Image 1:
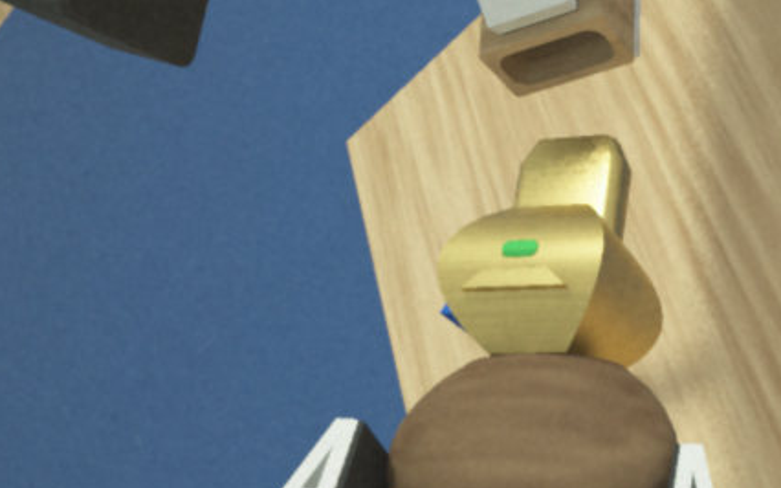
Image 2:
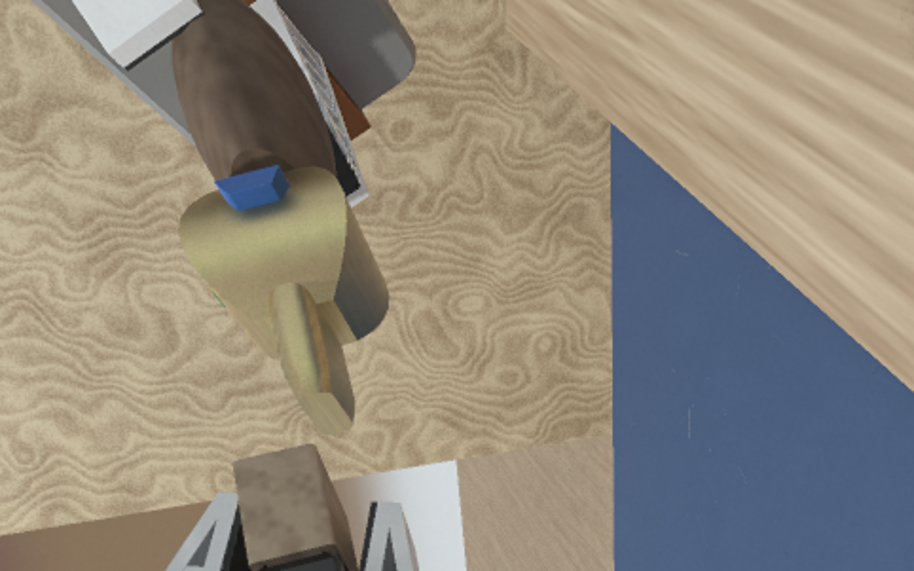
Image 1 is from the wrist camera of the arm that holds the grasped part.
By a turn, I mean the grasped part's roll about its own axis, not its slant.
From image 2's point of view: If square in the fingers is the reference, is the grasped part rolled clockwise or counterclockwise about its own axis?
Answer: Clockwise
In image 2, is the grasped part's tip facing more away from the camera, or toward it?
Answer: Toward
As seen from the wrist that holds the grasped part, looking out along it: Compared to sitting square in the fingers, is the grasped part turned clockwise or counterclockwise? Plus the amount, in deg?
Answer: Counterclockwise, 13.9°
